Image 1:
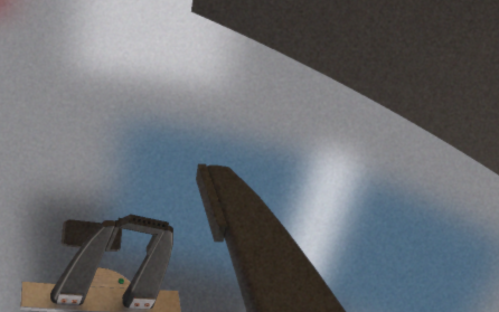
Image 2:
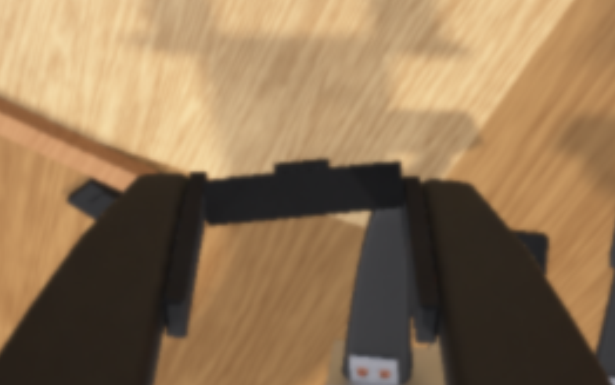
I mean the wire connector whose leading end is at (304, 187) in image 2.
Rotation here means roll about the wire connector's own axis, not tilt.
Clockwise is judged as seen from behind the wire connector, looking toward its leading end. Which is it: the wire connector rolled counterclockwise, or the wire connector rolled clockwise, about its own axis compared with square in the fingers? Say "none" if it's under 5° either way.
counterclockwise

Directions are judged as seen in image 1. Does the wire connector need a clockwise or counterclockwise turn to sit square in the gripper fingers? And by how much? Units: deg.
counterclockwise, 7°

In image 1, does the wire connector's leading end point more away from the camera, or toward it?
toward
